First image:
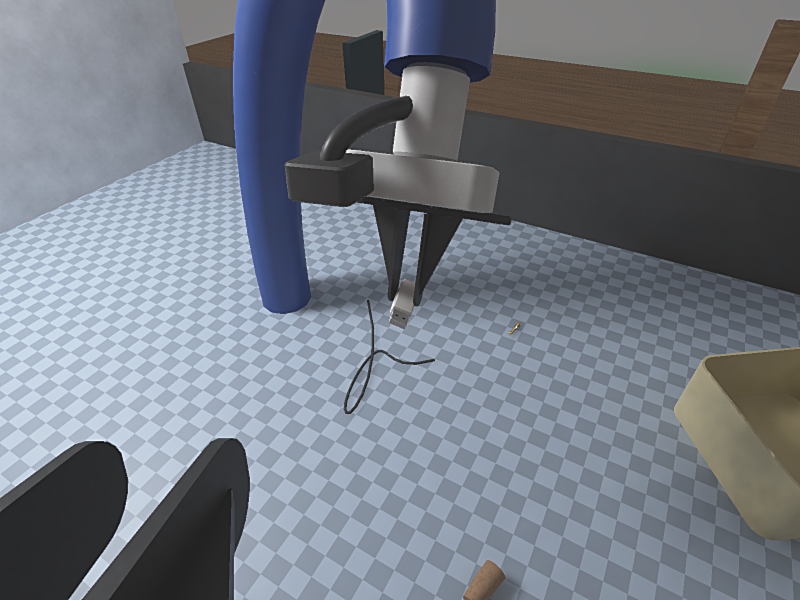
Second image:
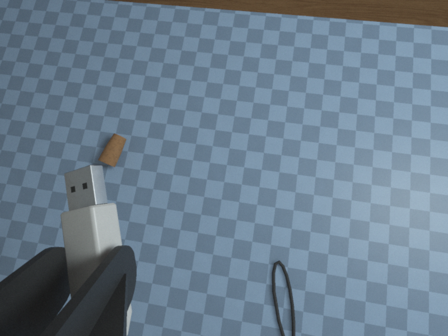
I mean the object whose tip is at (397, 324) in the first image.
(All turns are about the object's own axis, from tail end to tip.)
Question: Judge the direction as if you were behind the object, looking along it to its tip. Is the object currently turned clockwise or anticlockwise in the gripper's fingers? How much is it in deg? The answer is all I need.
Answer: 22° anticlockwise

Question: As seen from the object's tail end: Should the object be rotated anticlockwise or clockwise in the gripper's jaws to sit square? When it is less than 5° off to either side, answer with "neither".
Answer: clockwise

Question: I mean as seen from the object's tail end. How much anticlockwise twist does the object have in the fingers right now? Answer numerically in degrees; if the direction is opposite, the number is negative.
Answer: 22
